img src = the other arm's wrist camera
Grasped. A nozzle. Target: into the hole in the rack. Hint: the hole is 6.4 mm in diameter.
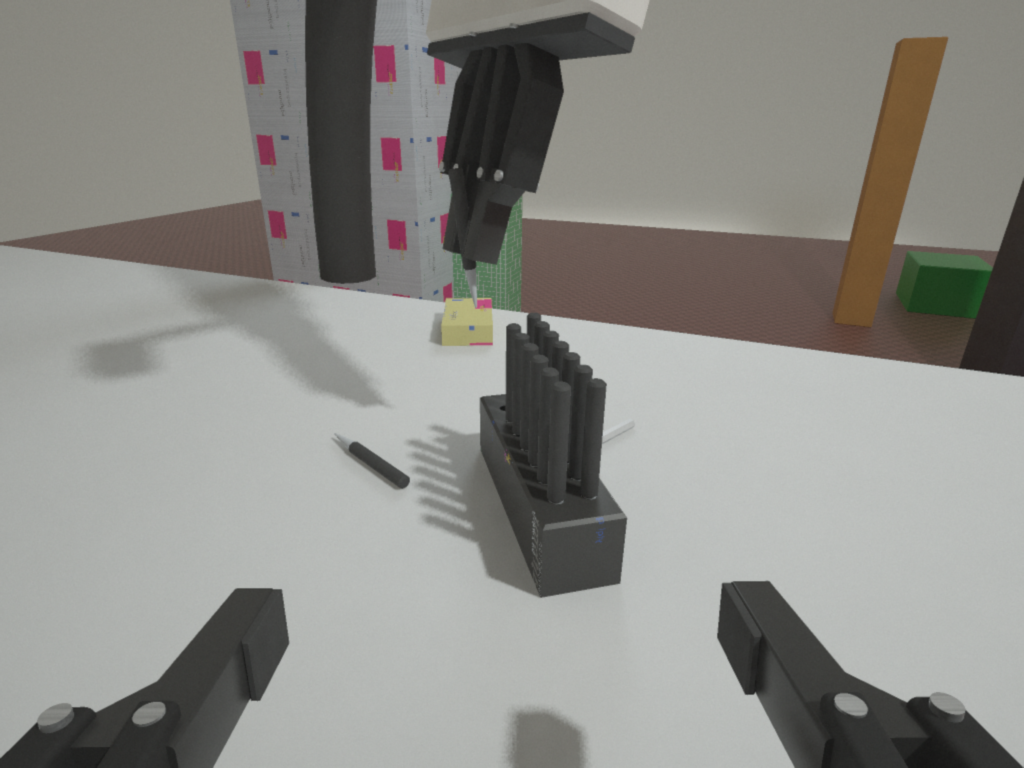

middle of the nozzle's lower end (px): [475, 307]
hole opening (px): [506, 408]
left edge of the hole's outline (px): [499, 408]
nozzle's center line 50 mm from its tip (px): [460, 203]
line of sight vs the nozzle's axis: 79°
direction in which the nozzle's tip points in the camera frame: [0.13, 0.94, 0.32]
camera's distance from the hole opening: 29.5 cm
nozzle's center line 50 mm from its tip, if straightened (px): [474, 203]
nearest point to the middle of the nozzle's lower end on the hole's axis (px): [506, 325]
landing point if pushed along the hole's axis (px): [477, 384]

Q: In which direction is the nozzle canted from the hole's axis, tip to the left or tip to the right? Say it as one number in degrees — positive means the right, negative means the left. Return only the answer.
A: 8

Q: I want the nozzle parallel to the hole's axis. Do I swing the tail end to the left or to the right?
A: right

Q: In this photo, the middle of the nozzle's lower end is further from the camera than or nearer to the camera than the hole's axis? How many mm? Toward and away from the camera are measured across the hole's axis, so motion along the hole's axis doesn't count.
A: further, 28.2 mm

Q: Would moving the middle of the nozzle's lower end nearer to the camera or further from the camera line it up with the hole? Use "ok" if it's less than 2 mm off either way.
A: nearer

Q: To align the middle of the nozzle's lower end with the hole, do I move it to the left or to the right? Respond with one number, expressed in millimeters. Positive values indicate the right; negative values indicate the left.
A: 14.5

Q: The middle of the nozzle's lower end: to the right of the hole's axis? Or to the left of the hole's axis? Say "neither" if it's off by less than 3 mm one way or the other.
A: left

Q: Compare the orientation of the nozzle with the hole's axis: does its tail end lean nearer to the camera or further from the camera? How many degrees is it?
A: further, 6°

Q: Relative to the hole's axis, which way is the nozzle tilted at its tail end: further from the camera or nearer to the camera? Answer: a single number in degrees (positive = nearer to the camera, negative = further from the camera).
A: -6
